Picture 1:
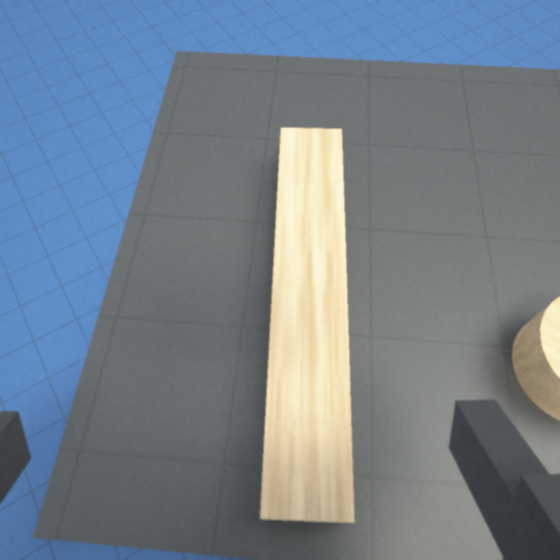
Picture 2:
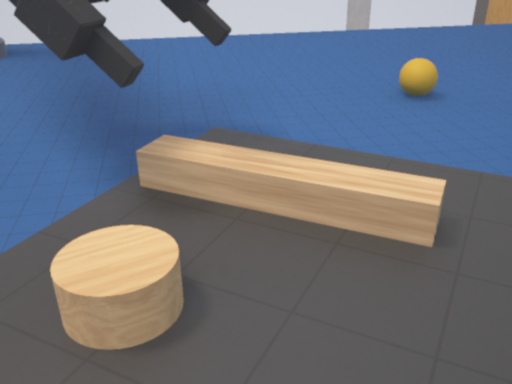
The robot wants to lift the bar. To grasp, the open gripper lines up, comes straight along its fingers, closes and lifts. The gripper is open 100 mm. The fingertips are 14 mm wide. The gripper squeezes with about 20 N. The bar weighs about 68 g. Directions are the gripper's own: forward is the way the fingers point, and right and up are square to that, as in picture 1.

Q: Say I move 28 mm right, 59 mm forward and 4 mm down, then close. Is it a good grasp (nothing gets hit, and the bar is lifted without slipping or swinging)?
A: No

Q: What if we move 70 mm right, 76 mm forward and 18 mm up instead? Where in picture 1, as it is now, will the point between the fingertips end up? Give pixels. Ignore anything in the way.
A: (437, 247)

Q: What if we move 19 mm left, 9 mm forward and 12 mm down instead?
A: (173, 444)

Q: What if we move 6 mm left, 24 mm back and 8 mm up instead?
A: (195, 480)
